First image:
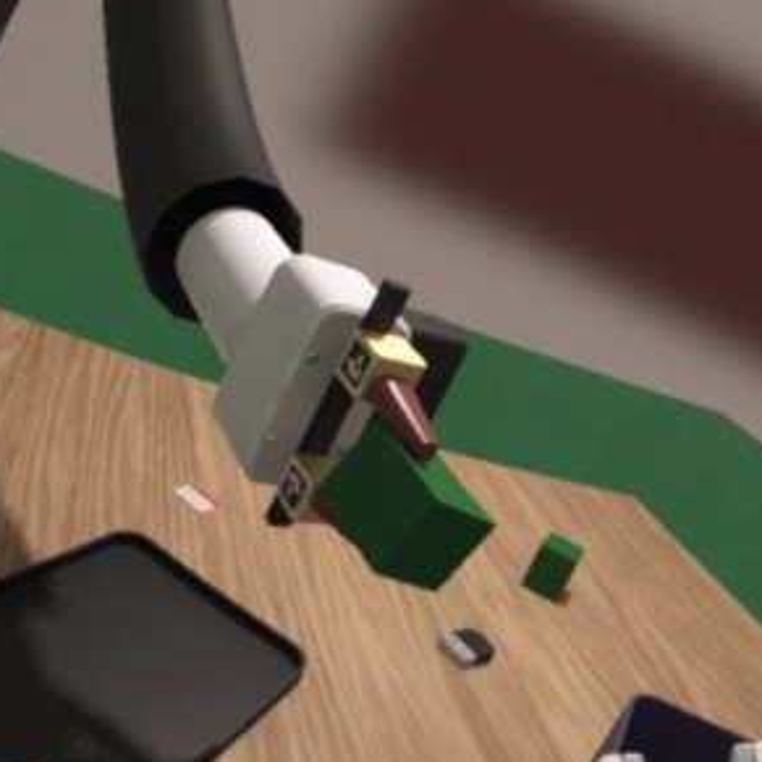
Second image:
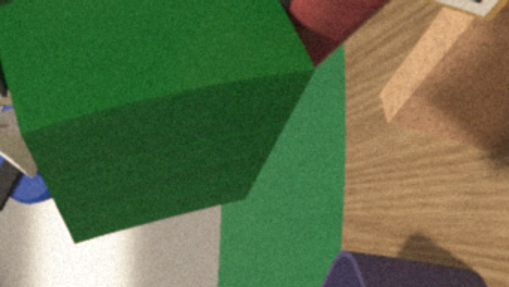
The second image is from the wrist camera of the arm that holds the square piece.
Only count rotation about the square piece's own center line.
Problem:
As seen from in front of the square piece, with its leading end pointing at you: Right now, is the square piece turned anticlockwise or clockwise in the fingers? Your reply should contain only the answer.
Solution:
clockwise
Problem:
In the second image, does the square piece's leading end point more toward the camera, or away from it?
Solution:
away
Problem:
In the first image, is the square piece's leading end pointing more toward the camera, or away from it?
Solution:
toward
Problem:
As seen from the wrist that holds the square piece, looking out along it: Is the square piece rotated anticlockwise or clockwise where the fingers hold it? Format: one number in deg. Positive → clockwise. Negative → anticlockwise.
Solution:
-15
